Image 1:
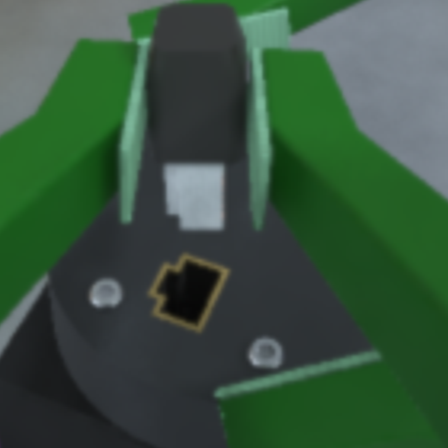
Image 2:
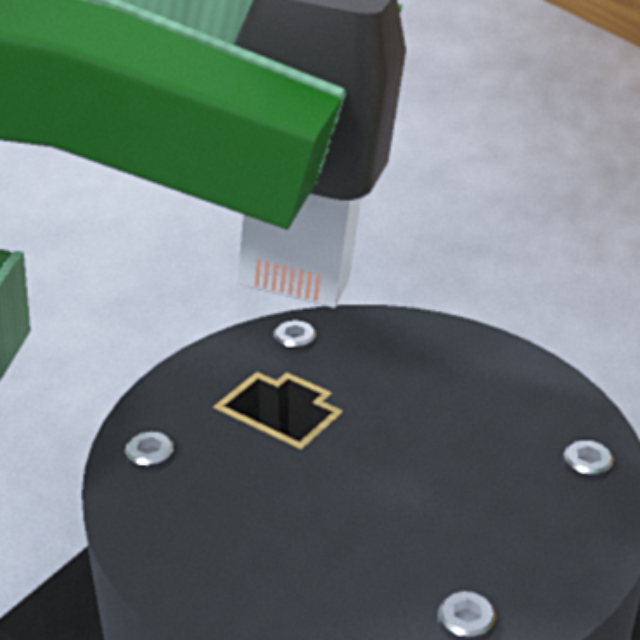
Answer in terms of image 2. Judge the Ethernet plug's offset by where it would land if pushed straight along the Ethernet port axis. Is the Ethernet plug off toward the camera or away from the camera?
toward the camera
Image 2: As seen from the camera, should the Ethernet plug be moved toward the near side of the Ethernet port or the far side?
far
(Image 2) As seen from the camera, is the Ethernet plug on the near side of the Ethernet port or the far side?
near
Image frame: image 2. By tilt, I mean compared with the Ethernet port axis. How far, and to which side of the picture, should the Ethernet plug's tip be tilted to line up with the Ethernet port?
7° to the right
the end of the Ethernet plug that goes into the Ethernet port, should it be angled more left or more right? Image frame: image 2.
right
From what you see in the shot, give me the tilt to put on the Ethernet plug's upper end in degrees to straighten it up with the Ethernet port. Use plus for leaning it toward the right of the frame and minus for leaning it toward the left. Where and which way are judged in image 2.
-7°
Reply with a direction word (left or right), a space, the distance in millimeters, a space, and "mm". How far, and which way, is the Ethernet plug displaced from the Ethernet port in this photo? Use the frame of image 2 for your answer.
right 2 mm
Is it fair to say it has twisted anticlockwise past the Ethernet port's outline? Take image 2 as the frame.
Yes
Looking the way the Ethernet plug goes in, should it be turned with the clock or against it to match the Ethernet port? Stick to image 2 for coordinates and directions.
With it
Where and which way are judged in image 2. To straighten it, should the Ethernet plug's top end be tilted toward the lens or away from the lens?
Toward the lens, 2 degrees.
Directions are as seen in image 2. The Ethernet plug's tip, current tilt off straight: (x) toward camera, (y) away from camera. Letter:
x
